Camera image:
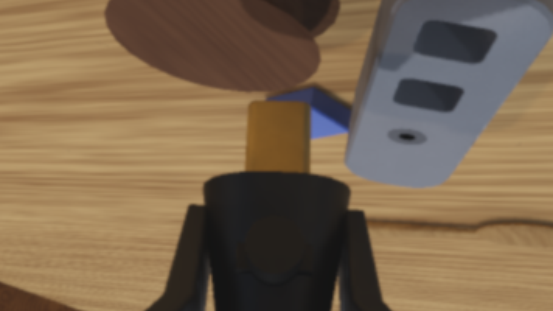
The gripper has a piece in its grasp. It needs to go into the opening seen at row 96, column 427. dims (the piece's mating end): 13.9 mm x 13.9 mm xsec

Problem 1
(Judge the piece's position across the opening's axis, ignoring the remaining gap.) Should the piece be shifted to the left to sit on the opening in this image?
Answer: No
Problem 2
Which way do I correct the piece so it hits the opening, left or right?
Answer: right
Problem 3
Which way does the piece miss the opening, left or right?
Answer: left
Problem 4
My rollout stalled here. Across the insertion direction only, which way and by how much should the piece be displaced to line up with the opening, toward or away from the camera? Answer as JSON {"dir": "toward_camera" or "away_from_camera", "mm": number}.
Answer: {"dir": "away_from_camera", "mm": 2.7}
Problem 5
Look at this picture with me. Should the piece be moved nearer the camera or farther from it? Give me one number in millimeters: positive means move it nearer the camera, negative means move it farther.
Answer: -2.7 mm
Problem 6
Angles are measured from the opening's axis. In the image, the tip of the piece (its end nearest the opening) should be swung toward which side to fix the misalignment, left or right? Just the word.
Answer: right
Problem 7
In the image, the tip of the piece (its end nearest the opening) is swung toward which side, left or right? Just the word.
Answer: left
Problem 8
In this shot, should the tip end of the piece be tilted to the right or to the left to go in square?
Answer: It should be tilted to the right.
